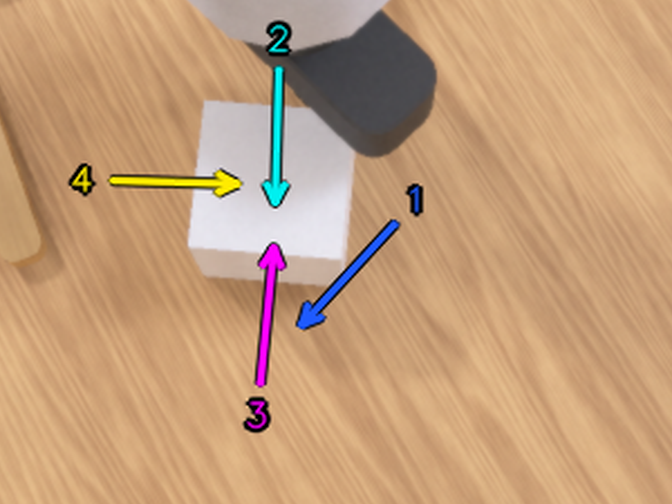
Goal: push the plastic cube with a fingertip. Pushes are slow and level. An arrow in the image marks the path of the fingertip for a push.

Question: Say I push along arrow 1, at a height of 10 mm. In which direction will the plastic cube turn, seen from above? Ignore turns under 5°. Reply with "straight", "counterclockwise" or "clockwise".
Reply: clockwise
